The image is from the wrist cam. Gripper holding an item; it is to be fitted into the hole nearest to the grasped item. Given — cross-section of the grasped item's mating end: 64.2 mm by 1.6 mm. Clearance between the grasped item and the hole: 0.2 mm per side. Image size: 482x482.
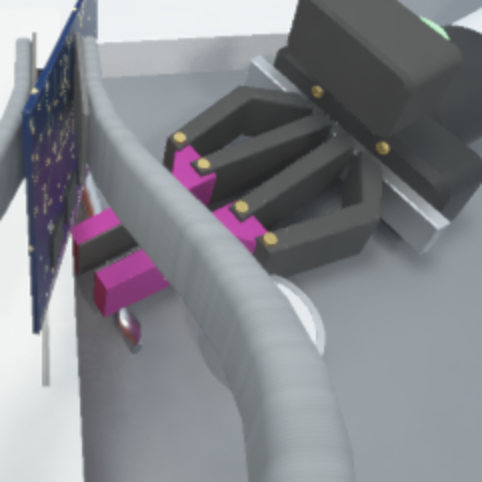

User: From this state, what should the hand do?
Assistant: Swing the item's top 2.0° right and 12.5° closer to the camera, pivoting on its lower end. Roll it 14.9° counterclockwise, as seen from its top. Move the item 6.1 mm left and 4.9 mm farther from the camera. Then guide it straight in.
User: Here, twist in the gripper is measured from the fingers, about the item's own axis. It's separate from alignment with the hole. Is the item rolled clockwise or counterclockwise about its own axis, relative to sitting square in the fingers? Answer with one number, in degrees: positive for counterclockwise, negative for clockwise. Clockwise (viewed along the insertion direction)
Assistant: -15.2
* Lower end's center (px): (68, 229)
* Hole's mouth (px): (44, 270)
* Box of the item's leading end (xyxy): [33, 154, 94, 331]
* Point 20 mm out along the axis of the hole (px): (45, 231)
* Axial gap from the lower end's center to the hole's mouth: 28.9 mm
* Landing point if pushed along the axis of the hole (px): (65, 287)
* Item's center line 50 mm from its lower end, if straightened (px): (75, 89)
